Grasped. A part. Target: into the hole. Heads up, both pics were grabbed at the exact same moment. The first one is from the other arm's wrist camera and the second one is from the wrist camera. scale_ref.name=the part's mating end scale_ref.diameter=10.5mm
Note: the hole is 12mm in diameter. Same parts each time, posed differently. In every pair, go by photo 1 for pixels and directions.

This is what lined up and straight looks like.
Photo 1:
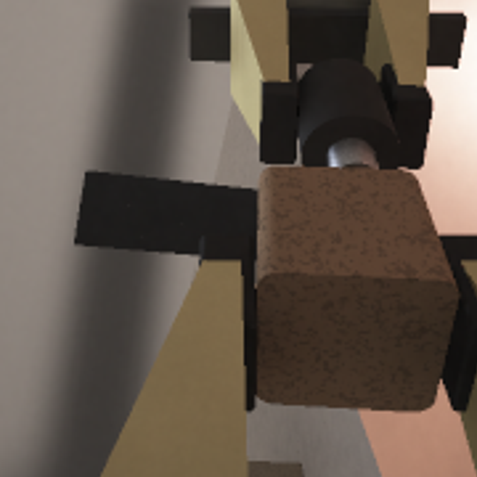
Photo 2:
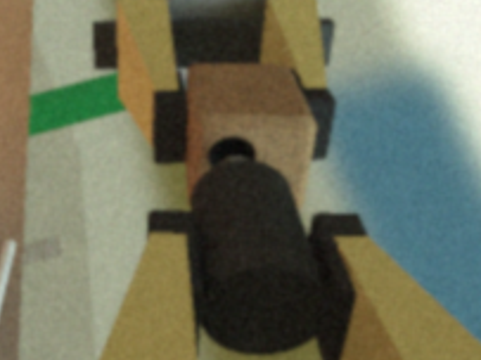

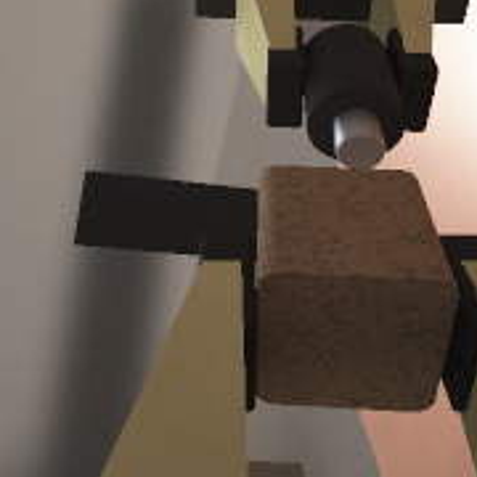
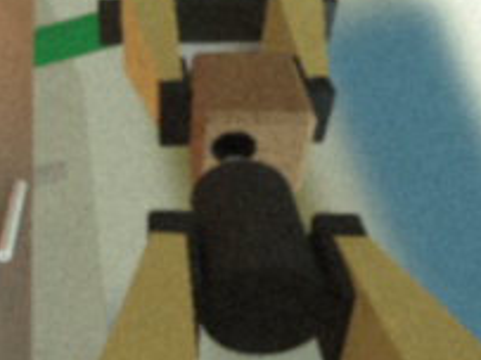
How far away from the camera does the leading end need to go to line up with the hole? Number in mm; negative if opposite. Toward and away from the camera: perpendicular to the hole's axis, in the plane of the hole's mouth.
+3.0

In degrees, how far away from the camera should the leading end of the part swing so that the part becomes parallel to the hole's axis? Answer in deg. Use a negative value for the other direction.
-8

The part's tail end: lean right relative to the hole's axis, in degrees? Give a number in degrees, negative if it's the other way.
+2

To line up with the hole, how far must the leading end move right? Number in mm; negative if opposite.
-2.3

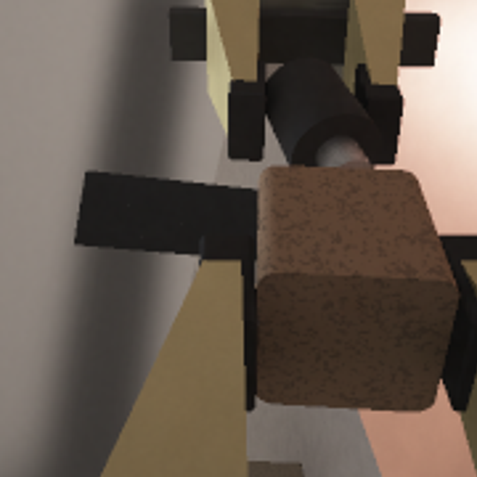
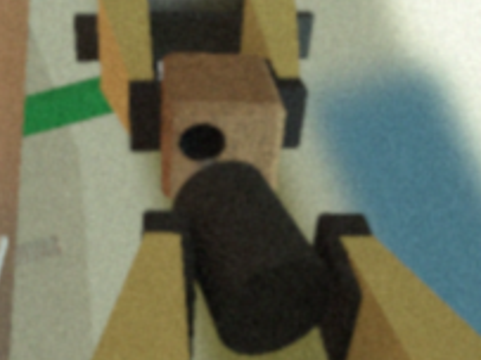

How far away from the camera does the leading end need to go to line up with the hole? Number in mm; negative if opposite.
-1.9

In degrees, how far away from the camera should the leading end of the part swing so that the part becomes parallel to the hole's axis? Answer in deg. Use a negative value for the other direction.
-5

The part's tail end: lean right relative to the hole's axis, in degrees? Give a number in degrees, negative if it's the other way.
-14

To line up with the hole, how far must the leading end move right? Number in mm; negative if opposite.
+0.8
